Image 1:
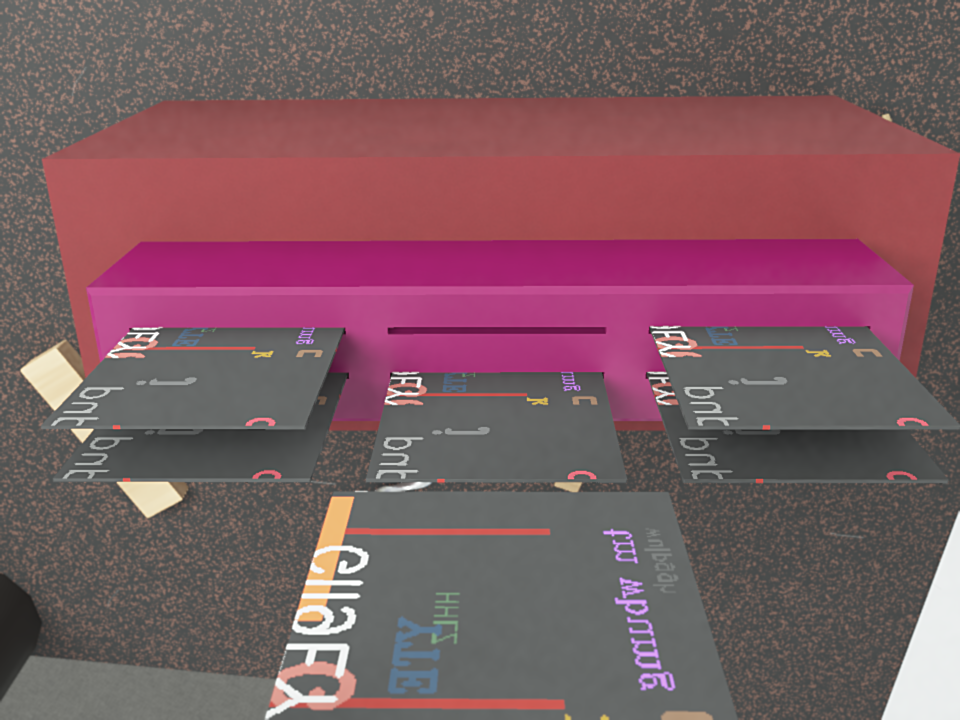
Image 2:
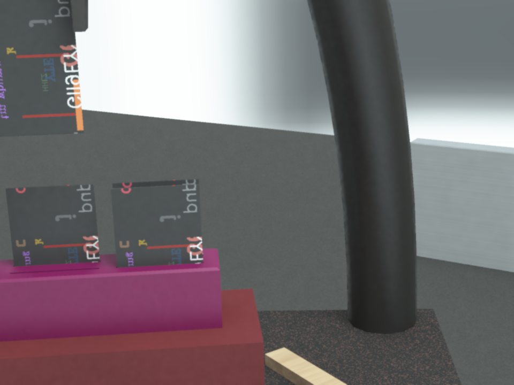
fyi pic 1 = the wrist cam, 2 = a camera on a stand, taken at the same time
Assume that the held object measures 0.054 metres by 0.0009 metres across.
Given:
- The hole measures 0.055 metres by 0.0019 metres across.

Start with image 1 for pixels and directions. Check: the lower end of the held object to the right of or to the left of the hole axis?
right
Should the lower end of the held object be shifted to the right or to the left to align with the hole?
left
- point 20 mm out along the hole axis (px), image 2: (51, 240)
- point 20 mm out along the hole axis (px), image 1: (496, 363)
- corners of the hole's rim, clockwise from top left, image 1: (389, 327), (604, 326), (604, 333), (389, 334)
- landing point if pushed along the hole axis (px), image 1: (500, 300)
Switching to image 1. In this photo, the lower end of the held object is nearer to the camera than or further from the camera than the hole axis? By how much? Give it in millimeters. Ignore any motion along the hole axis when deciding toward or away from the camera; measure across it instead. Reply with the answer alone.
nearer, 8.0 mm
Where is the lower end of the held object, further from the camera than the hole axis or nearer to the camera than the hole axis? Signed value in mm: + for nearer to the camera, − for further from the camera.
8.0
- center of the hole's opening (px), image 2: (54, 270)
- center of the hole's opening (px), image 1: (496, 330)
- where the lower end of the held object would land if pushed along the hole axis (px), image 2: (51, 275)
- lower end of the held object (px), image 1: (500, 493)
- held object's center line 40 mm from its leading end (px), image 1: (500, 668)
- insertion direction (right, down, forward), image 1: [0.02, -0.41, 0.91]
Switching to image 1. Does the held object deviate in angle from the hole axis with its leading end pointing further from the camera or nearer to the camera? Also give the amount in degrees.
0.0°
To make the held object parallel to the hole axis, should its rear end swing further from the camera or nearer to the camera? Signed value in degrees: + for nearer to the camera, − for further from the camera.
0.0
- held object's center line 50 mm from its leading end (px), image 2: (28, 49)
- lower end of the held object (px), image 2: (37, 135)
